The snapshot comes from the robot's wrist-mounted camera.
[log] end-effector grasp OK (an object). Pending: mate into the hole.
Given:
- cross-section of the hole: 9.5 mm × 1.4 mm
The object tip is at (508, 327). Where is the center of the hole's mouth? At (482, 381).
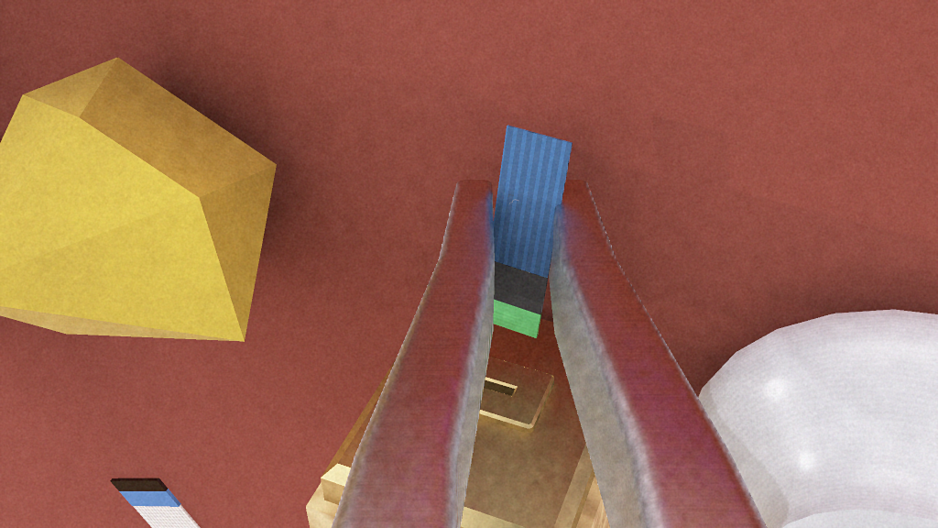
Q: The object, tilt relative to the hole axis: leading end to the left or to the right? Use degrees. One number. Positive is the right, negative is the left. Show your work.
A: Leading end at (508, 327)
20 mm back along its center line: (528, 202)
If it were straight, that would be at (512, 214)
The difference has a component of 15.6 px to the right
At about 7.8 px/mm, that's 15.6 / 7.8 = 2.0 mm
Its tail end leans asin(2.0 / 20) = 6° that way, so its leading end points to the left
Answer: -6
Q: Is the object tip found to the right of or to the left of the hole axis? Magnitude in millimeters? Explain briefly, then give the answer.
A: Leading end at (508, 327), hole at (482, 381)
Gap along the axis ≈ 7.6 mm
Pushed straight in, it lands at (506, 364)
Its miss has a component of 24.2 px to the right
Scale that way ≈ 6.9 px/mm
Offset = 24.2 / 6.9 = 3.5 mm
Answer: 3.5 mm right
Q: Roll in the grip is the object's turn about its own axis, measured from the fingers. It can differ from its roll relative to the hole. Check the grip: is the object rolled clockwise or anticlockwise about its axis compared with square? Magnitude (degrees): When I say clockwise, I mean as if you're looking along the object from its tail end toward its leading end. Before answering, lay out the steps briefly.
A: Across its leading end, its midline runs from (480, 317) to (536, 337)
Square in the fingers, that would run from (477, 324) to (538, 330)
So it's rolled about 24° clockwise
Answer: 24° clockwise
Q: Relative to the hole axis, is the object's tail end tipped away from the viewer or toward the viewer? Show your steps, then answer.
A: If it were straight, the object would be seen about 46° from end-on
It's seen about 55° from end-on
Its tail end leans 55 - 46 = 9° away from the viewer, so its leading end points toward the viewer
Answer: away
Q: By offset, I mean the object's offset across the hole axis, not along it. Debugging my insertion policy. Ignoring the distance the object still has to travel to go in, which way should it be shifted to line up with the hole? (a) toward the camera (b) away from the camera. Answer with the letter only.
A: a
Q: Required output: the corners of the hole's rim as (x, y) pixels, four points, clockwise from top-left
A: (453, 369), (515, 387), (511, 394), (449, 376)
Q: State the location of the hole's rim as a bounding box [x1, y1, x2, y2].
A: [449, 369, 515, 394]
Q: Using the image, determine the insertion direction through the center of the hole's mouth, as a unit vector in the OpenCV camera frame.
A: [0.00, 0.76, 0.65]
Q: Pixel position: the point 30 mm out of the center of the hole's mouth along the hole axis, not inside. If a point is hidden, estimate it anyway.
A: (484, 215)
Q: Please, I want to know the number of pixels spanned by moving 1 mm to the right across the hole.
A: 7.0
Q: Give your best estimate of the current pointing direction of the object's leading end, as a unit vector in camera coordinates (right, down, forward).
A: [-0.11, 0.84, 0.53]
